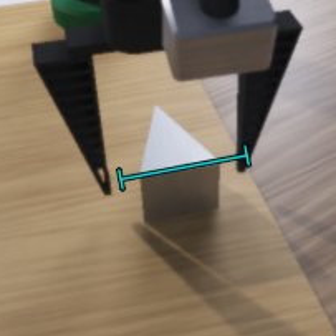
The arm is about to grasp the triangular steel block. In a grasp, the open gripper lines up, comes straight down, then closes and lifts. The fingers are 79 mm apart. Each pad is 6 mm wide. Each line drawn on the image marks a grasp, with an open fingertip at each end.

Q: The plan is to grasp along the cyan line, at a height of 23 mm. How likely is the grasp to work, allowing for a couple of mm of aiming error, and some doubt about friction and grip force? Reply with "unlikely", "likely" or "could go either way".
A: likely
